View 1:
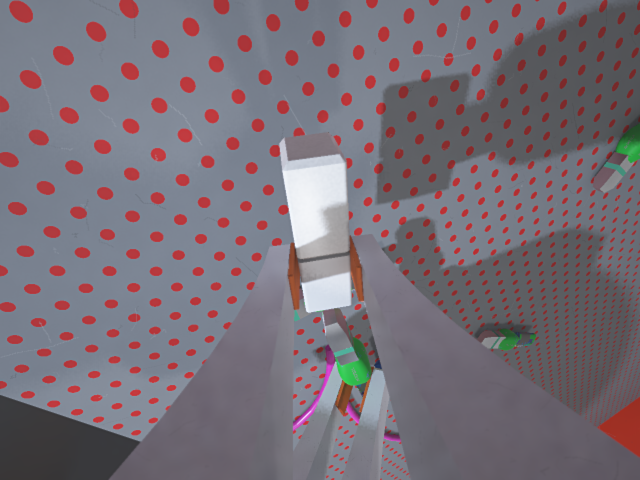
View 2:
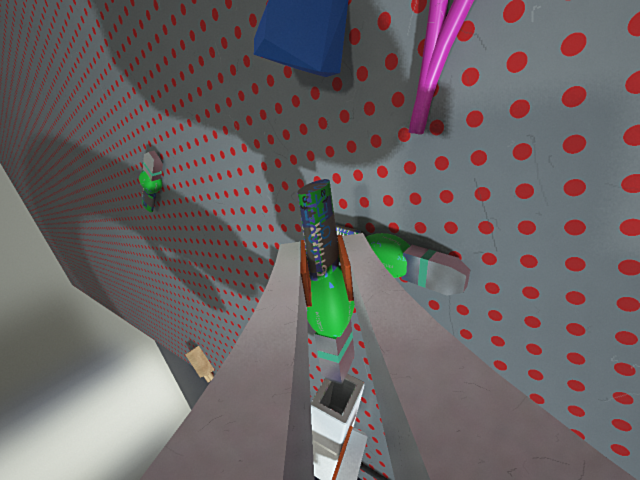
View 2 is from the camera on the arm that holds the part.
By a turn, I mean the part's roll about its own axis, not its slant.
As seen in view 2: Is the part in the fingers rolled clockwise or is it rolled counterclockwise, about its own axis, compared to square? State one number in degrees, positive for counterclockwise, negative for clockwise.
-29.8
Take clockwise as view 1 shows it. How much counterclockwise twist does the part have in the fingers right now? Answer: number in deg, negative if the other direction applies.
29.8
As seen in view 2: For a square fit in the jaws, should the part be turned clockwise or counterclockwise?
counterclockwise
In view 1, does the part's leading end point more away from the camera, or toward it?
toward
